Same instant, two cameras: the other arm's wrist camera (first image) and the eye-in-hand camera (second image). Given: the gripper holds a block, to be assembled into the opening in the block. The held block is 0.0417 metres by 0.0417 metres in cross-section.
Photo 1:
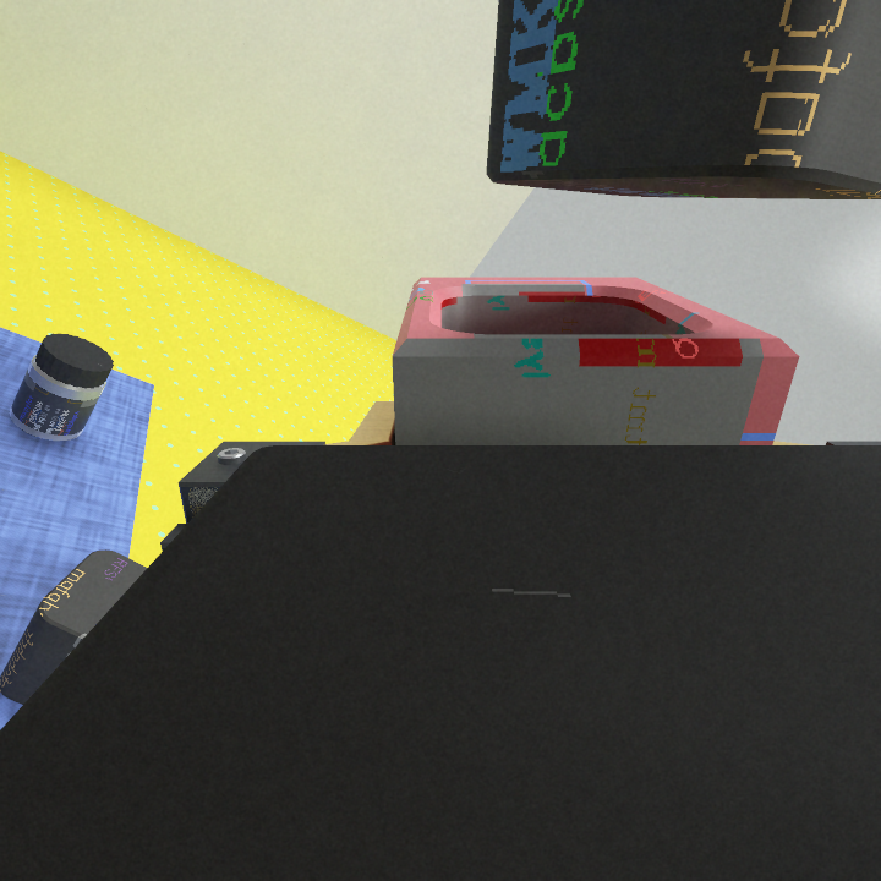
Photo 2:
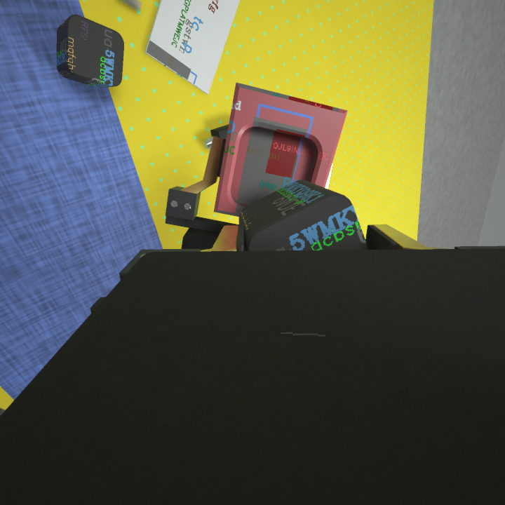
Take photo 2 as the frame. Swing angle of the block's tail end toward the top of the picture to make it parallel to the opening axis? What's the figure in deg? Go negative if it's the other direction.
-1
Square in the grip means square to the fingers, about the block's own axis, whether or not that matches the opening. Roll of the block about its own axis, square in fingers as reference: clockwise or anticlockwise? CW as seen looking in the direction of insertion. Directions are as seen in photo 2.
Anticlockwise
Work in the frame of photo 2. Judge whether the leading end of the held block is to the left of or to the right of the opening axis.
Right
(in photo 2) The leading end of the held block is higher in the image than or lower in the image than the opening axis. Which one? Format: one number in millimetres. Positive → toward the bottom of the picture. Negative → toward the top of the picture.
+26.1
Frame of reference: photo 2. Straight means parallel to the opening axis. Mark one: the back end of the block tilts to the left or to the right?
right
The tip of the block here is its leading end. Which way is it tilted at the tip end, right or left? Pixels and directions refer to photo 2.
left
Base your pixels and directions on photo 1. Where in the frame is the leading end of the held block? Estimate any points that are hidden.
[680, 190]
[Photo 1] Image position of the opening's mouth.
[553, 304]
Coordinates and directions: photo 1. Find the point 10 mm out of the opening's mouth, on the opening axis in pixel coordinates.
[558, 249]
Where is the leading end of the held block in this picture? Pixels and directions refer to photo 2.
[287, 229]
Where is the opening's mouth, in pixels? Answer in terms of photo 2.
[274, 173]
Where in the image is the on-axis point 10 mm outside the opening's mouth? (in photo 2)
[276, 175]
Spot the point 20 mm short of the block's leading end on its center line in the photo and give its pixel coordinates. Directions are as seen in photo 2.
[296, 241]
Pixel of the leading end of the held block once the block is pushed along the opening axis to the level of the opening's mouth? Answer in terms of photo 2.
[281, 220]
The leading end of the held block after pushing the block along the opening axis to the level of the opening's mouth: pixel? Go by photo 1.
[654, 336]
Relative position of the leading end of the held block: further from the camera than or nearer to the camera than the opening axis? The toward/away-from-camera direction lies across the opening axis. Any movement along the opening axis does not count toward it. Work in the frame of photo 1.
Nearer
